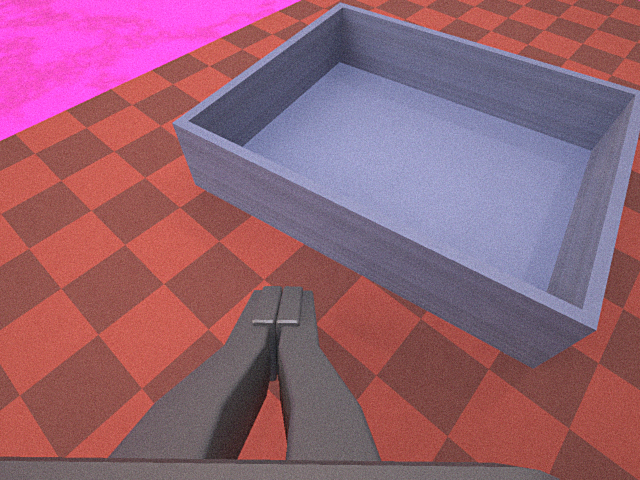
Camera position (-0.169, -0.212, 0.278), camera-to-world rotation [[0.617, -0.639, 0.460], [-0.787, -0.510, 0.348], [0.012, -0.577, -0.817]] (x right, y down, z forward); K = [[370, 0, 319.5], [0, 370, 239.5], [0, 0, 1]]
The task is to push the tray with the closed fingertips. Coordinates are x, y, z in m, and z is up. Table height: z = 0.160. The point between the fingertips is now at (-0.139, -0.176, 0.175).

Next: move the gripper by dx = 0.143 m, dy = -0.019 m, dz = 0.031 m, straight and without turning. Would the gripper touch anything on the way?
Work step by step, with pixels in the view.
Path of the gripper's tip: (283, 312) to (557, 38)
Height above the table: 0.015 m to 0.047 m
After 0.027 m, a finger hits the tray at (373, 231).
Answer: Yes.

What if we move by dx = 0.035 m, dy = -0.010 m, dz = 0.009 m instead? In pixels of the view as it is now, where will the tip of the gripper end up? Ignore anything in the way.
(380, 237)

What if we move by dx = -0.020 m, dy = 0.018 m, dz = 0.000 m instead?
(192, 326)
